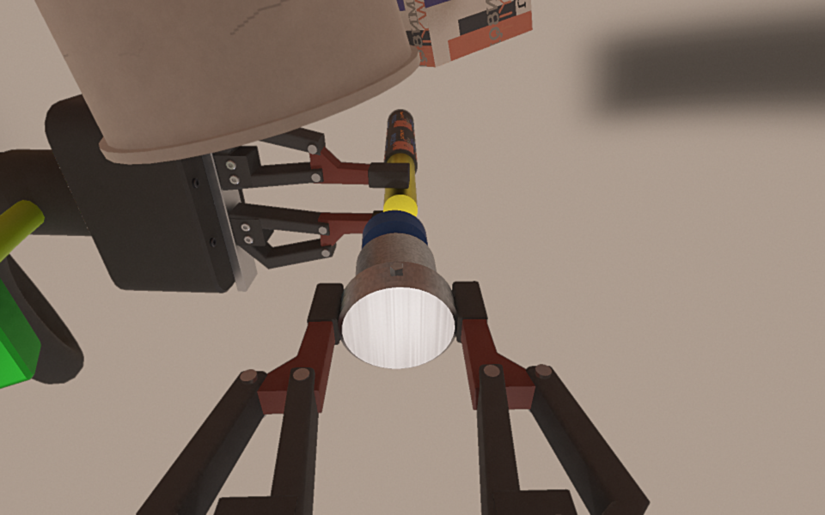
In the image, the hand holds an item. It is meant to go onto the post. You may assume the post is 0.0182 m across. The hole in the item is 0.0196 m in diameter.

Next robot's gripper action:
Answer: Tilt the item's tail end 2° left and 3° towards the camera, pivoting on its leading end. Shift the item 2.8 mm right. Then slide it straight on.
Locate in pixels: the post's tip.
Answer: (400, 210)
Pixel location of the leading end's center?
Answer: (394, 237)
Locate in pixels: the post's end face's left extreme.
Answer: (383, 210)
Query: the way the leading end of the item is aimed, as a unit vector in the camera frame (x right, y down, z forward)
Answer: [-0.06, -0.58, 0.82]
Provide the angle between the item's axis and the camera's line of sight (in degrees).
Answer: 33
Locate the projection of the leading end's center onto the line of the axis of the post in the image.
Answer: (400, 238)
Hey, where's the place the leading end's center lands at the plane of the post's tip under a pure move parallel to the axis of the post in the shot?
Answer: (395, 209)
